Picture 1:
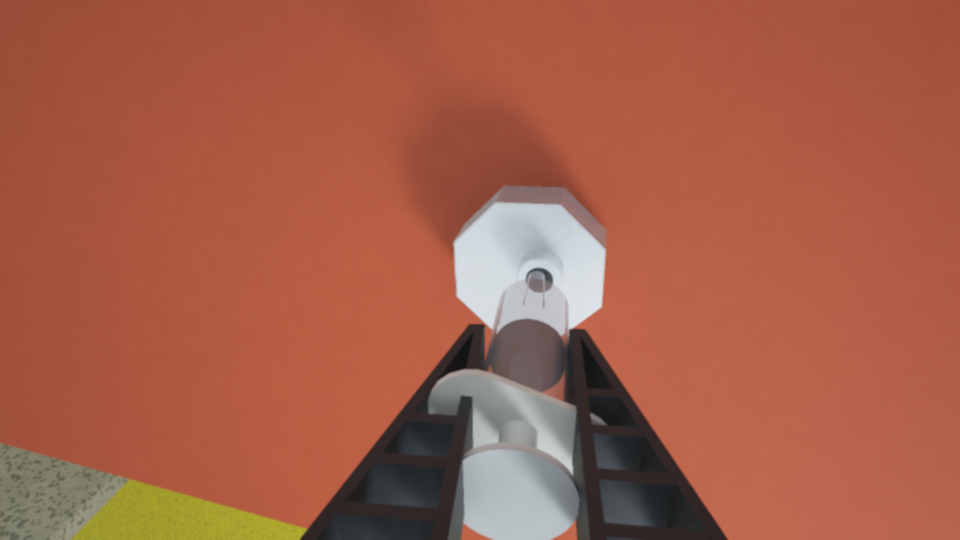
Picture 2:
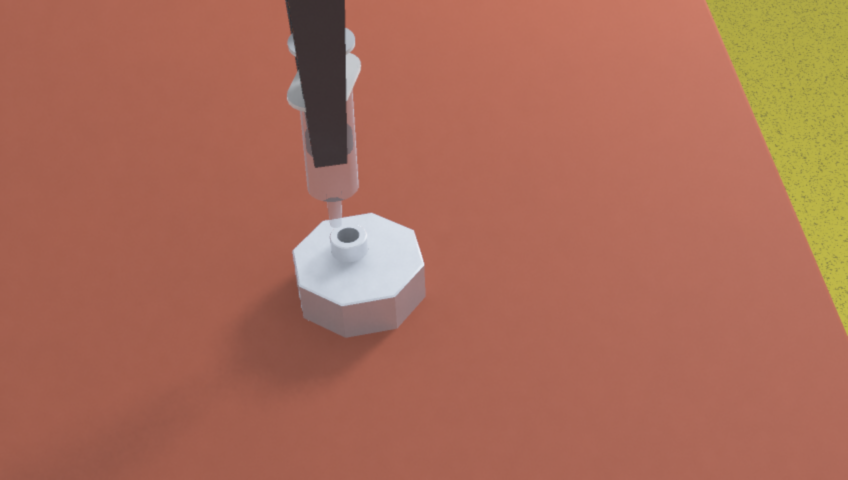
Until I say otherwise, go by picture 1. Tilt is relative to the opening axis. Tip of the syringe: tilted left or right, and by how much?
Left by 3°

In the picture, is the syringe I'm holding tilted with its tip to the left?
Yes

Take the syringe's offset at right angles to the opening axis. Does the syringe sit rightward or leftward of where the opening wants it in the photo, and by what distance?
Leftward, 0.9 mm

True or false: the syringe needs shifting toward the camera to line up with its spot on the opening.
False

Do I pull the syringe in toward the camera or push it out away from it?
Push it out away from the camera, 4.0 mm.
